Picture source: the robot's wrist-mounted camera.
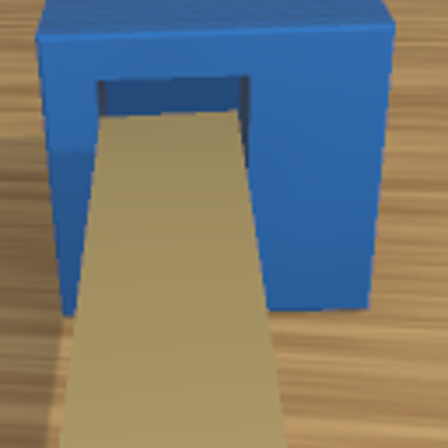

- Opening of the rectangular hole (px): (173, 127)
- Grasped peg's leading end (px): (170, 154)
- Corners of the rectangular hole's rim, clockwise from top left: (95, 80), (250, 75), (248, 173), (101, 177)
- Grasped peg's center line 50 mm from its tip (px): (173, 364)
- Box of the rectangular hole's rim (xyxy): [95, 75, 250, 177]
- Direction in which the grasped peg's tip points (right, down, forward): [0.01, -0.59, 0.81]
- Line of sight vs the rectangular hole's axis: 22°
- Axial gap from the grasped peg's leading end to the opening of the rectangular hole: 4 mm
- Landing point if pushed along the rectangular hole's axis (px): (170, 142)

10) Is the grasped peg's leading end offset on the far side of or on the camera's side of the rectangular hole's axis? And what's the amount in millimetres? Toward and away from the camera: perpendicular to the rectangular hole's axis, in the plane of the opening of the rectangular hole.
Far side, 2 mm

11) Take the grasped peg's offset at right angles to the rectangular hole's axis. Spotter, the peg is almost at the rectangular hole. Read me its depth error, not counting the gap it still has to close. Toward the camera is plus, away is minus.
-2 mm
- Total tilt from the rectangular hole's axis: 0°
